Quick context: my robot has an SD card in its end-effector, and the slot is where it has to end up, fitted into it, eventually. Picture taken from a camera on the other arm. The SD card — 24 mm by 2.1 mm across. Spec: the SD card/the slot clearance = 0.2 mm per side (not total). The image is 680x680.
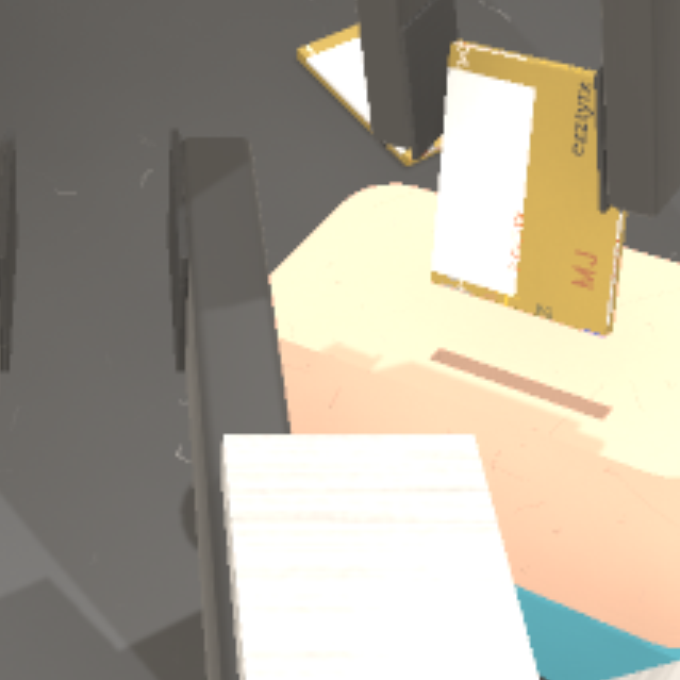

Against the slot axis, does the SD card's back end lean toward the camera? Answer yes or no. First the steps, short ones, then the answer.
If it were straight, the SD card would be seen about 50° from end-on
It's seen about 66° from end-on
Its back end leans 66 - 50 = 16° away from the camera, so its leading end points toward the camera
=> no

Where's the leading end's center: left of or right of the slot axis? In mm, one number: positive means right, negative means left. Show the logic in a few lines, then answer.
Leading end at (519, 307), slot at (518, 382)
Gap along the axis ≈ 11.0 mm
Pushed straight in, it lands at (523, 373)
Its miss has a component of 6.0 px right
Scale that way ≈ 8.06 px/mm
Offset = 6.0 / 8.06 = 0.7 mm
=> 0.7

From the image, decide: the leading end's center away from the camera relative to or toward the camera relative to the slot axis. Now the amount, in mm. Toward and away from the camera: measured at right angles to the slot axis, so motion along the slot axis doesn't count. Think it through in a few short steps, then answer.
Leading end at (519, 307), slot at (518, 382)
Gap along the axis ≈ 11.0 mm
Pushed straight in, it lands at (523, 373)
Its miss has a component of 9.0 px away from the camera
Scale that way ≈ 5.32 px/mm
Offset = 9.0 / 5.32 = 1.7 mm
=> away, 1.7 mm

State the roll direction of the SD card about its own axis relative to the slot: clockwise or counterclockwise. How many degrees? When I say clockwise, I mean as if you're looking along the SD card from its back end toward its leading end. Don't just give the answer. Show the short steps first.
Across its leading end, its midline runs from (435, 280) to (608, 335)
Matched to the slot, that would run from (434, 280) to (608, 335)
So it's rolled about 0°
=> 0 degrees

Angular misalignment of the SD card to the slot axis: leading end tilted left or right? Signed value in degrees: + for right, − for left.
-9

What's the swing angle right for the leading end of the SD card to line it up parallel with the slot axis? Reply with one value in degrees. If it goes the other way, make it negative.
9
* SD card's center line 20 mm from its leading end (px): (534, 156)
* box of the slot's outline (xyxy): [429, 347, 612, 420]
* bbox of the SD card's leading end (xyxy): [430, 277, 612, 338]
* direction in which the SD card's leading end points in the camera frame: [-0.01, 0.94, 0.34]
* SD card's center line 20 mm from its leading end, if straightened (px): (509, 177)
